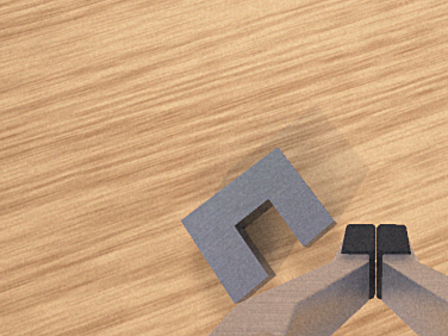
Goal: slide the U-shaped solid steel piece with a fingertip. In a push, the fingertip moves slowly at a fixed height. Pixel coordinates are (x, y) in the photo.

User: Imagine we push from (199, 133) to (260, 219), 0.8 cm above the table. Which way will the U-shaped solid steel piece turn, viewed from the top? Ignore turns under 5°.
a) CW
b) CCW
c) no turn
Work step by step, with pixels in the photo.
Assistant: In the photo, it goes mostly down.
The center of mass is at (259, 218).
The push's line passes through the center of mass.
Pushing down, through the center of mass, slides it with almost no turn.
Answer: c
